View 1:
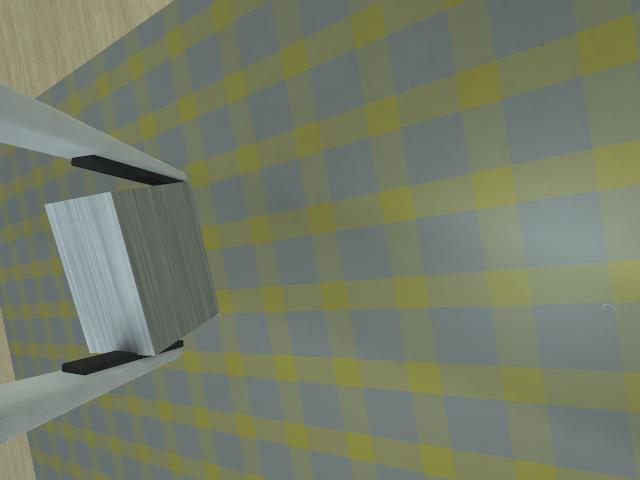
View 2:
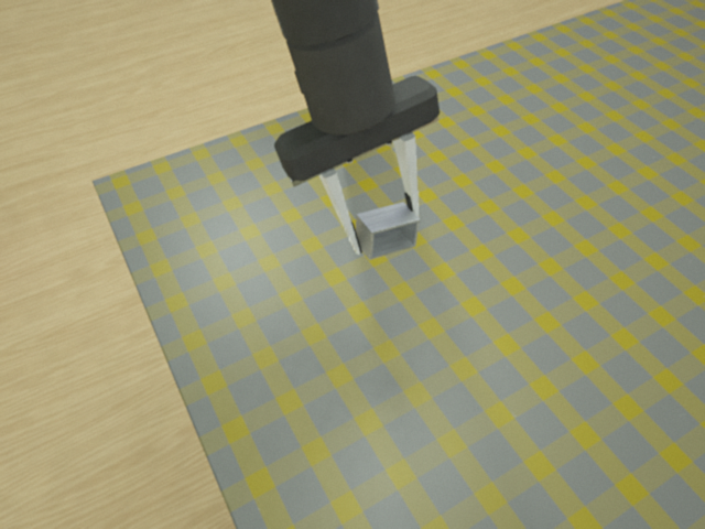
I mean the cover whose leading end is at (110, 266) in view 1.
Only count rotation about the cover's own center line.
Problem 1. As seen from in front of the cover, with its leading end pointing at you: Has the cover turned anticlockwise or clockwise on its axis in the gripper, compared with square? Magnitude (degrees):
Clockwise, 17°
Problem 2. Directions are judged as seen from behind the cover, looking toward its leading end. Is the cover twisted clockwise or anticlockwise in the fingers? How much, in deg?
Anticlockwise, 17°
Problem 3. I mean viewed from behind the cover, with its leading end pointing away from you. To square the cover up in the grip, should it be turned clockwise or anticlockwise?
Clockwise
